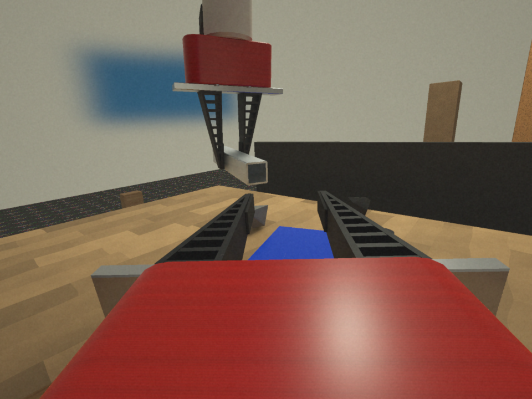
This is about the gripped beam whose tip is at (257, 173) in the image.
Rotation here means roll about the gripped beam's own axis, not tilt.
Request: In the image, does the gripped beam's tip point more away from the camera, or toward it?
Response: Toward

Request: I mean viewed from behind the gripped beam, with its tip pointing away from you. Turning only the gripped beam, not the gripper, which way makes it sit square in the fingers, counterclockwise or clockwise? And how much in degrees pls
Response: Counterclockwise, 2°
